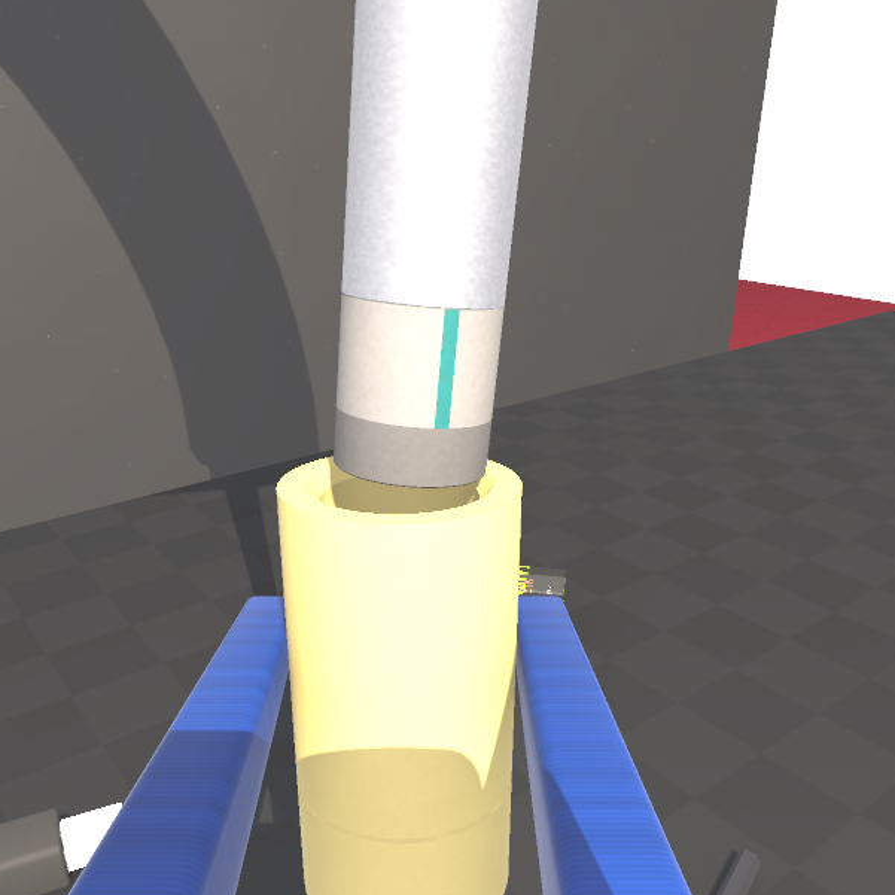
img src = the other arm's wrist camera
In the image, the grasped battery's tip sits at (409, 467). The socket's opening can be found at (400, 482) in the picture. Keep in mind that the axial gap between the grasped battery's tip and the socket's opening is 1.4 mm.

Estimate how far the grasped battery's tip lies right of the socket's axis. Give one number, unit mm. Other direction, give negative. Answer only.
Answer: 1.2
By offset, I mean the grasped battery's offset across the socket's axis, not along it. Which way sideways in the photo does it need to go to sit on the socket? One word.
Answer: left
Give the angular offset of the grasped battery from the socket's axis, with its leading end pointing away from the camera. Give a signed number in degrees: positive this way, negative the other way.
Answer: -1
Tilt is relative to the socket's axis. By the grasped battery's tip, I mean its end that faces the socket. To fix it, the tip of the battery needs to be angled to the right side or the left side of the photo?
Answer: It needs to be angled to the right side.
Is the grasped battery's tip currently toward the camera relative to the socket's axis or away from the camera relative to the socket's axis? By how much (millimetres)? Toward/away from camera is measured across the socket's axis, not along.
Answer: Away, 1.7 mm
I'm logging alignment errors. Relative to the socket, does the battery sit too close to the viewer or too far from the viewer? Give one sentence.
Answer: It sits too far from the viewer.
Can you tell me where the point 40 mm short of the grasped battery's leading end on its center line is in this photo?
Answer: (439, 98)
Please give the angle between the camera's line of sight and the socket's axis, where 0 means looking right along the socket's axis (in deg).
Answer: 72°
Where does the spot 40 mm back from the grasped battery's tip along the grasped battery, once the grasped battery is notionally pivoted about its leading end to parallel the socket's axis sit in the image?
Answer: (404, 95)
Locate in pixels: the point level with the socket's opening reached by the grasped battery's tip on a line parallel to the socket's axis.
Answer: (410, 477)
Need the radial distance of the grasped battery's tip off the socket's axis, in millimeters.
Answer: 2.1 mm
